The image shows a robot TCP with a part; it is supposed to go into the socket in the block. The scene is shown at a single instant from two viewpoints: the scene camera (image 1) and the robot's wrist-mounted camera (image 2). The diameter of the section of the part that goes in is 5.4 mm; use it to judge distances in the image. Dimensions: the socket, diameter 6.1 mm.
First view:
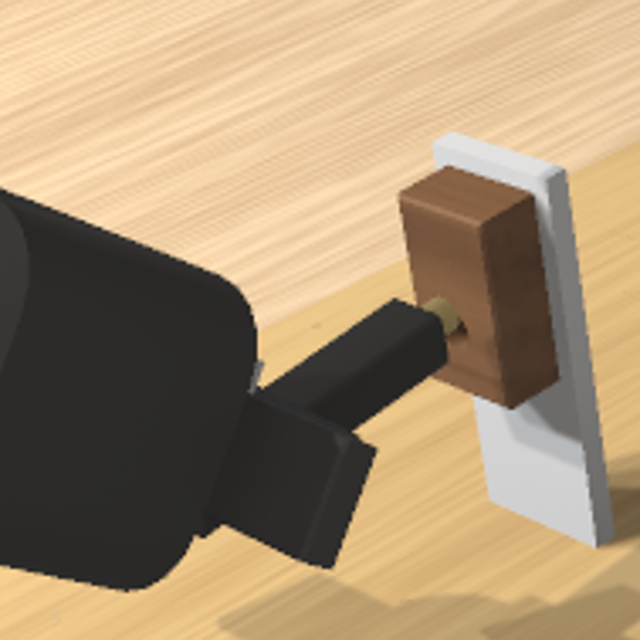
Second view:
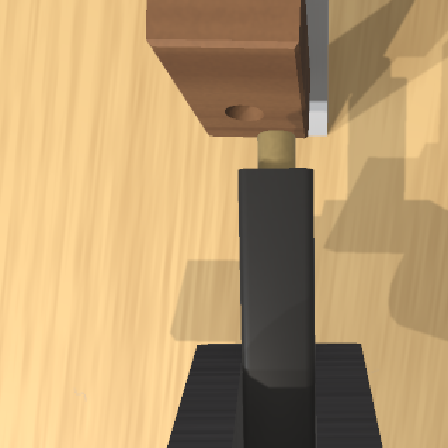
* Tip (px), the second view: (276, 135)

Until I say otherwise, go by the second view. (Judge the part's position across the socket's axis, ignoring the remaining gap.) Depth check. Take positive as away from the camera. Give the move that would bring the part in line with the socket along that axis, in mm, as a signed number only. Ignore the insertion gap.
+8.1

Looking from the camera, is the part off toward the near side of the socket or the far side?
Near side
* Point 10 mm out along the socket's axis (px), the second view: (242, 179)

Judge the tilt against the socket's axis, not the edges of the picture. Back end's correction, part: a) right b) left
b

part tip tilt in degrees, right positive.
-3

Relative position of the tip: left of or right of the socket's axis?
Right

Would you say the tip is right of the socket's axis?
Yes
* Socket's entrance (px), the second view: (244, 113)

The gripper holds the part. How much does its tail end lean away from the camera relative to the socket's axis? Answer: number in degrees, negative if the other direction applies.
+2

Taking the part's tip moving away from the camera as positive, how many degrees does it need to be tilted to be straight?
2°
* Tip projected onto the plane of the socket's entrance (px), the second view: (277, 93)
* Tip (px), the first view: (445, 312)
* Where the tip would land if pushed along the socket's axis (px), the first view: (474, 295)
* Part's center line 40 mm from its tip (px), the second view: (280, 417)
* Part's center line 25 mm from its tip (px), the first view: (322, 399)
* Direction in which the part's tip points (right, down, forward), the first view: [0.70, -0.52, 0.49]
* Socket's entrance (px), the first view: (454, 329)
